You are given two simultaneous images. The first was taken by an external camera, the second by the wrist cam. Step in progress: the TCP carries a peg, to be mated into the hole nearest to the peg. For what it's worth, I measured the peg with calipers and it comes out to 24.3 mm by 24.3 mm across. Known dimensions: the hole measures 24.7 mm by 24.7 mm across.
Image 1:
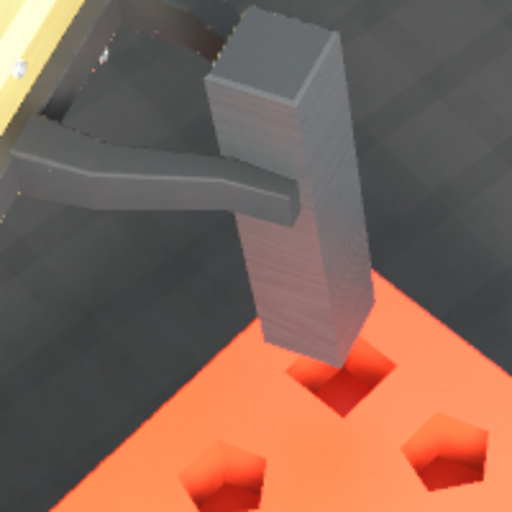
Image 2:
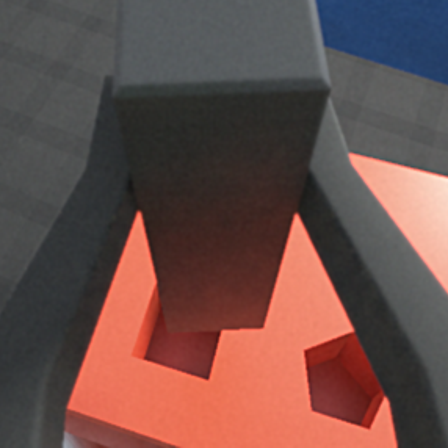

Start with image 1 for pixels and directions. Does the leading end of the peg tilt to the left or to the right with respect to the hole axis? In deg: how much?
Right, 3°
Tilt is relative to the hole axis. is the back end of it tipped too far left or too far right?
left
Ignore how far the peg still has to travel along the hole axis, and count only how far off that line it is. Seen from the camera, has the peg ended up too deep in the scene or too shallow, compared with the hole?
Too shallow
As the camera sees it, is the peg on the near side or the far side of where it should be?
the near side
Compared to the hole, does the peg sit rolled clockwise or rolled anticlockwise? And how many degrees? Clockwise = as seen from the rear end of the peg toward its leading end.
Anticlockwise, 18°
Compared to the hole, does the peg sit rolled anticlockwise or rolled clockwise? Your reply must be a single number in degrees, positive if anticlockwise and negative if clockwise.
18
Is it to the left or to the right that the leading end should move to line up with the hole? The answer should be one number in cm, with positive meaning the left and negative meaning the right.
-0.48
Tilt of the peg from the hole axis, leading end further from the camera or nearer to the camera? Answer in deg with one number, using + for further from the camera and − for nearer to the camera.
-3
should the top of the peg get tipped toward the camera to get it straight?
yes
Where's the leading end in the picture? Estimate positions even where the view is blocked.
[320, 324]
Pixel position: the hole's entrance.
[341, 368]
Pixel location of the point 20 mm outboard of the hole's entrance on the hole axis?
[338, 334]
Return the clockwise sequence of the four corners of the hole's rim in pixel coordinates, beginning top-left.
[284, 371], [338, 319], [398, 365], [343, 418]
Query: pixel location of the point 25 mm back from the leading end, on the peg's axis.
[311, 272]
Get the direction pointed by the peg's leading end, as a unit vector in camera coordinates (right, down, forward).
[0.04, 0.43, 0.90]
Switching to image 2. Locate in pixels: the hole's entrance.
[181, 328]
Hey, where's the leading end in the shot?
[213, 283]
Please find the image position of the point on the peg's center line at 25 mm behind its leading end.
[213, 251]
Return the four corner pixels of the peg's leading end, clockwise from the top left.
[170, 244], [251, 241], [259, 326], [171, 329]
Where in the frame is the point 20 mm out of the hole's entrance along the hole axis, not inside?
[180, 306]
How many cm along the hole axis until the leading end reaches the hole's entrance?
3.86 cm
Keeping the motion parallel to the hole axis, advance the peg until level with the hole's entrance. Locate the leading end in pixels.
[209, 329]
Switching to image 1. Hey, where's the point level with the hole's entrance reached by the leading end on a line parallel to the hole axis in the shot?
[327, 391]
